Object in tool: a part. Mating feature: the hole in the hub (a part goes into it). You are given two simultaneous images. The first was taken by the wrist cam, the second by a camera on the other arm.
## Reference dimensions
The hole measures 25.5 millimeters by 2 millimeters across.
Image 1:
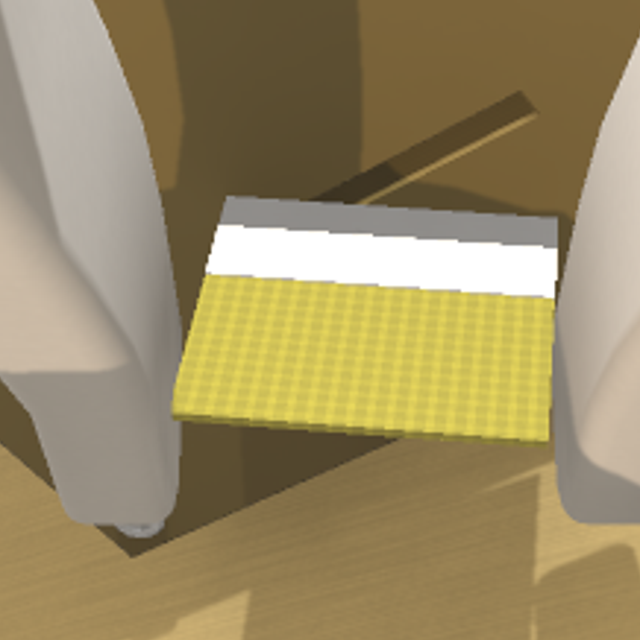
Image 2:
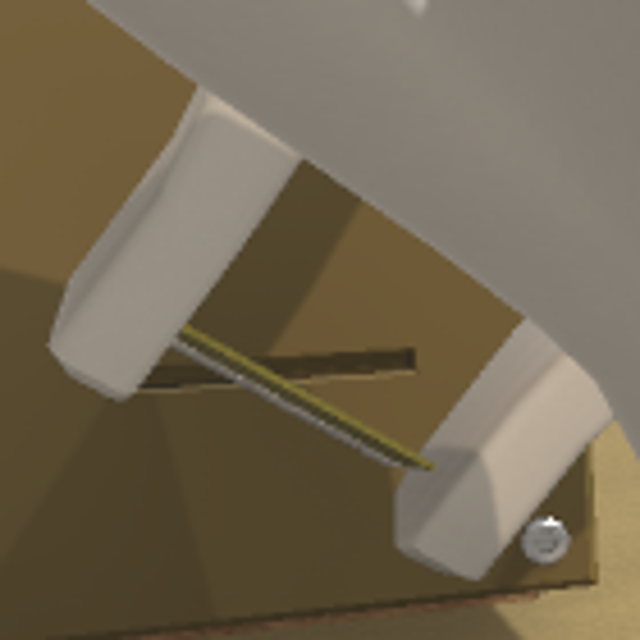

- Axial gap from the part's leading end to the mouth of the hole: 1 mm
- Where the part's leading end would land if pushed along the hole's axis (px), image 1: (391, 204)
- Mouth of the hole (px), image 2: (274, 370)
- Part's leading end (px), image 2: (273, 397)
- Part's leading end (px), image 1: (391, 212)
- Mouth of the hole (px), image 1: (378, 181)

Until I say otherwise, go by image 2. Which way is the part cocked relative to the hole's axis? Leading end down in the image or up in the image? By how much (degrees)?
Down, 7.6°

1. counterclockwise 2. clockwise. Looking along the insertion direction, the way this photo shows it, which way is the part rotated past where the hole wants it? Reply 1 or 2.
2

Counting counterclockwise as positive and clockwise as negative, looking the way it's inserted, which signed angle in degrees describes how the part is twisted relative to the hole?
-35.1°
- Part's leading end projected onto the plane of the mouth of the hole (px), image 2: (272, 395)
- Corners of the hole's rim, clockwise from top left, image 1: (231, 244), (519, 94), (534, 113), (247, 260)
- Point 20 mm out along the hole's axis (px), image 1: (368, 369)

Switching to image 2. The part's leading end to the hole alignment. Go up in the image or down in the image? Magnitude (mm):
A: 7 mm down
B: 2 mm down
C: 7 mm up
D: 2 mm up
D

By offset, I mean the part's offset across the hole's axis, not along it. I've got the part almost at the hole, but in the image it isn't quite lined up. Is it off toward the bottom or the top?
bottom

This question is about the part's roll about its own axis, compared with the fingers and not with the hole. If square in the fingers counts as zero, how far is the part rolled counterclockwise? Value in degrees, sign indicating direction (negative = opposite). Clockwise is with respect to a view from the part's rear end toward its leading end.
-0.6
